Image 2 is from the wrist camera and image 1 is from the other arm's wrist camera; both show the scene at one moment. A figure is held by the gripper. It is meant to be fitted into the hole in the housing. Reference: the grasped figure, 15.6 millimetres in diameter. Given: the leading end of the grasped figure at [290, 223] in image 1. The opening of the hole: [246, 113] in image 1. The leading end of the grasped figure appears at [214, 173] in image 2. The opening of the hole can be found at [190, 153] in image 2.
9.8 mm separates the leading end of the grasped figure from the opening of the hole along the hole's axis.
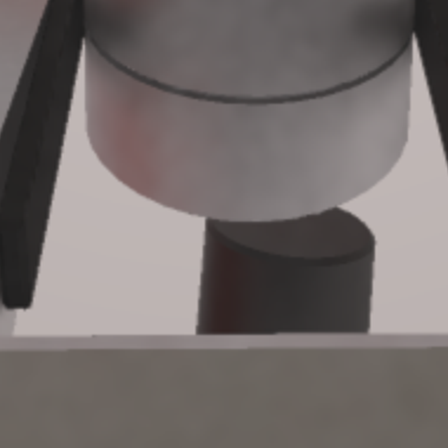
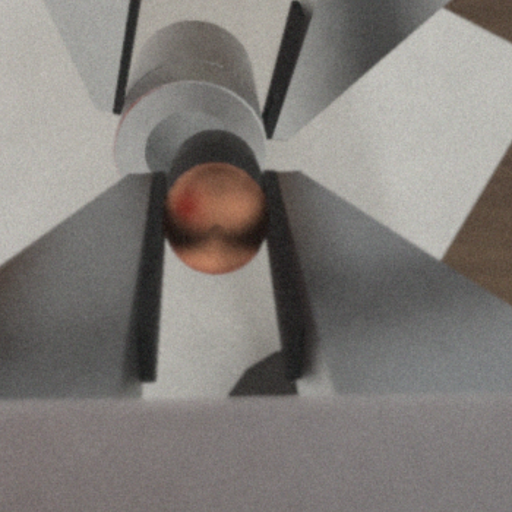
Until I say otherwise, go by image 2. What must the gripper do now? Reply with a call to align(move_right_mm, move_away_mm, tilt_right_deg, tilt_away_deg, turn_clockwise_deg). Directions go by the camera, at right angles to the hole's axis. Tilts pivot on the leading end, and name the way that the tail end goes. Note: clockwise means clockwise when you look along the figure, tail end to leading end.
align(-4.4, 1.2, 1, 19, 0)
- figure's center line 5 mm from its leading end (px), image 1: [285, 281]
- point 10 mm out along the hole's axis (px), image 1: [245, 209]
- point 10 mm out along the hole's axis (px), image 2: [189, 180]
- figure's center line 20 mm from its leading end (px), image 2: [215, 200]
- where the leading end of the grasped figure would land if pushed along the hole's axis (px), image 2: [213, 147]
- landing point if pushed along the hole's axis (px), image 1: [293, 127]
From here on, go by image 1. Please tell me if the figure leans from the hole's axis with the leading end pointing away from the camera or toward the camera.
away
